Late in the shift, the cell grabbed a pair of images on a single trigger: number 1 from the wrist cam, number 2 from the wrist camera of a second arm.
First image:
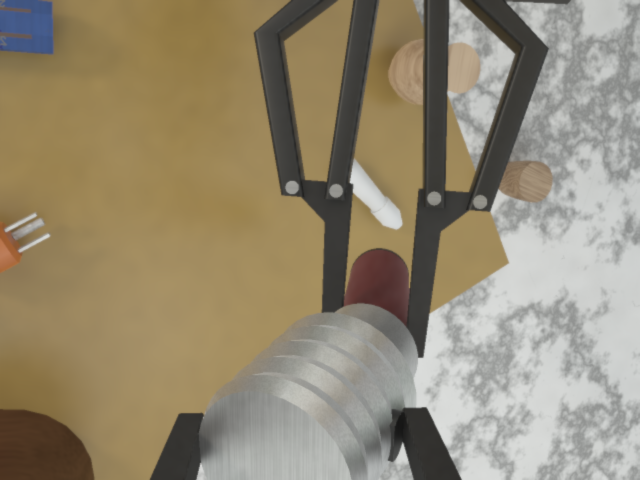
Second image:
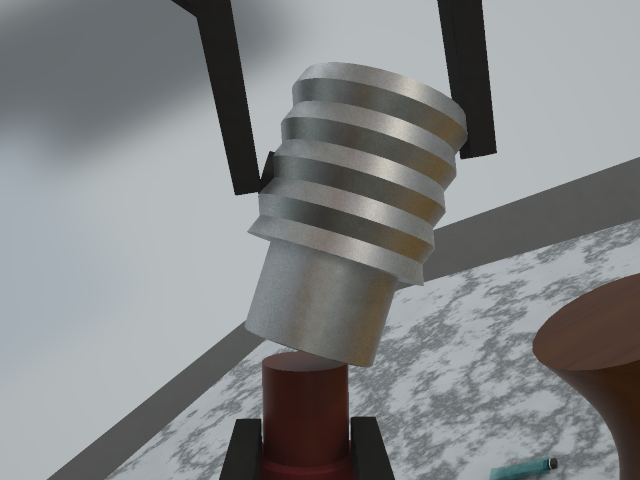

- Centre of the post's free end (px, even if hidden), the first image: [369, 375]
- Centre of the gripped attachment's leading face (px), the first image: [368, 350]
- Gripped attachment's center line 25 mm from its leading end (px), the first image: [336, 390]
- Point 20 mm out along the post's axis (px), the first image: [366, 404]
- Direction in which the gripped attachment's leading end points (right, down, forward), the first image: [0.42, -0.30, 0.86]
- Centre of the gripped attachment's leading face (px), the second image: [308, 346]
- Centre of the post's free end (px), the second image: [305, 360]
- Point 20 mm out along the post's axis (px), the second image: [304, 282]
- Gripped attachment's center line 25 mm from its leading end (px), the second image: [338, 246]
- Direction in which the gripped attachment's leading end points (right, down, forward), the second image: [-0.29, 0.95, -0.06]
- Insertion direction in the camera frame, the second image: [0.01, 1.00, 0.06]
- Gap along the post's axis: 6.1 mm
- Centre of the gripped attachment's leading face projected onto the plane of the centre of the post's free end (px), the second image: [308, 371]
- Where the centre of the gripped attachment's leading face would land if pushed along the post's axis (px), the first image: [369, 343]
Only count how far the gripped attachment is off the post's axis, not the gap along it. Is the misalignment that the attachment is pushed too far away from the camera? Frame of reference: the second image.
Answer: No
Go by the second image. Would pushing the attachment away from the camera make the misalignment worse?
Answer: No
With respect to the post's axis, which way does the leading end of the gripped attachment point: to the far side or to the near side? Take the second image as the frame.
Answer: Near side
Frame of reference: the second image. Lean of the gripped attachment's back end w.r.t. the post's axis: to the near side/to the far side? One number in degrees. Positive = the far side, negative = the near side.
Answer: 6
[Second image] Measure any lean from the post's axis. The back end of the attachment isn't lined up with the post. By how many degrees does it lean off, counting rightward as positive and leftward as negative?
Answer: +18°
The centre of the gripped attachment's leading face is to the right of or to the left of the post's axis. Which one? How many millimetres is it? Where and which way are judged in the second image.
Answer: Right, 0.8 mm
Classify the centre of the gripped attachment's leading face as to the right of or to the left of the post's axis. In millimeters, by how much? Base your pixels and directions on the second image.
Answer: Right, 0.8 mm
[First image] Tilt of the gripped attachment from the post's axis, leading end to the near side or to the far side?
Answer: Near side
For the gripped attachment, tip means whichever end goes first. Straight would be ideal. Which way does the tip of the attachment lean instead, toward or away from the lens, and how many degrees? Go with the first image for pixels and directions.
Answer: Toward the lens, 7°
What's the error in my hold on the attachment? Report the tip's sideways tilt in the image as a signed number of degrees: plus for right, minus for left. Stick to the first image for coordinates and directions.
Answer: 18°
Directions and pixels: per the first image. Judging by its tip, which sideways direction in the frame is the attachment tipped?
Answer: Right
